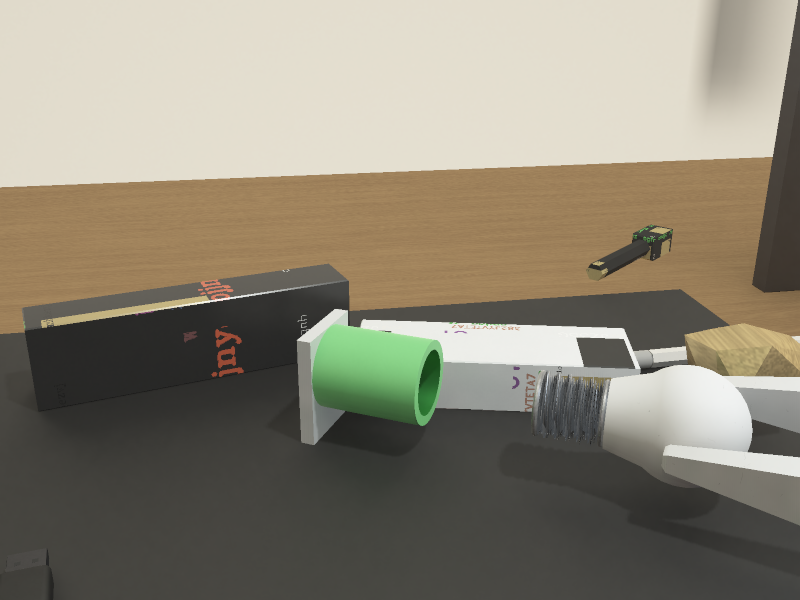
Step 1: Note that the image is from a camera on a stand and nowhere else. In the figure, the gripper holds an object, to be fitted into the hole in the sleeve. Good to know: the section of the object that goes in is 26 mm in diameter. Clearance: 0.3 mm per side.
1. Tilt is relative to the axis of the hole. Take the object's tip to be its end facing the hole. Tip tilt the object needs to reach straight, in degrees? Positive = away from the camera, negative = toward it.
+3°
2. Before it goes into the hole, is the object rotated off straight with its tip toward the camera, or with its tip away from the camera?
It's rotated with its tip toward the camera.
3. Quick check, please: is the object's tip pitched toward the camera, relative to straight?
Yes
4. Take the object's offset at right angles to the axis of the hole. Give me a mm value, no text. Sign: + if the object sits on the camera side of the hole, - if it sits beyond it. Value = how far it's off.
2.5
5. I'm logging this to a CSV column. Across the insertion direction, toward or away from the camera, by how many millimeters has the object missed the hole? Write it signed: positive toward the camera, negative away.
2.5
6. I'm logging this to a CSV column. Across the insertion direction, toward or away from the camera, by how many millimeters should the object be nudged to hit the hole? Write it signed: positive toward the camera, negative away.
-2.5
